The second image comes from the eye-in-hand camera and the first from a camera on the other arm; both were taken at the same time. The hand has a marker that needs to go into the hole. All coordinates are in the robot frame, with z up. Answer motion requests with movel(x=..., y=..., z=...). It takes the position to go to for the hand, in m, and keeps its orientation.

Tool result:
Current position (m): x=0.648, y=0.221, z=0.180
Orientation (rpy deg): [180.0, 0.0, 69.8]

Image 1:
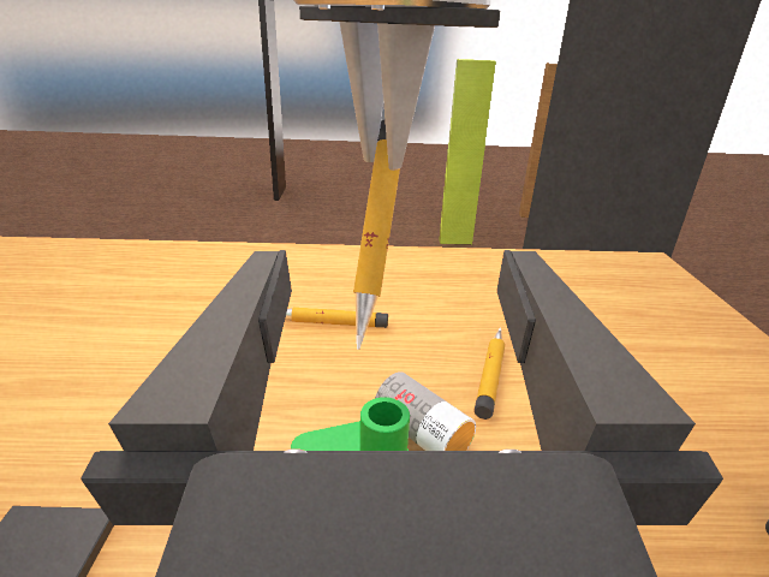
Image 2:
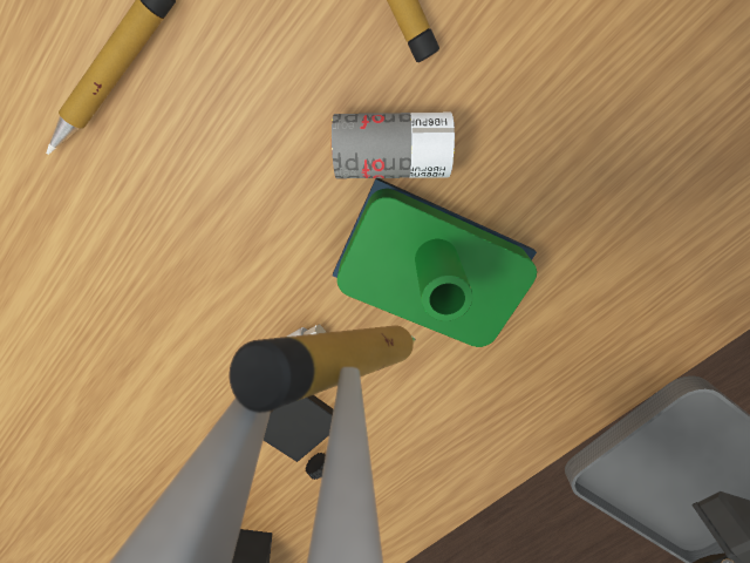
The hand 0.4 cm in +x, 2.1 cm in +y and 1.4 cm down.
movel(x=0.652, y=0.242, z=0.166)
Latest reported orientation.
[180.0, 0.0, 69.8]
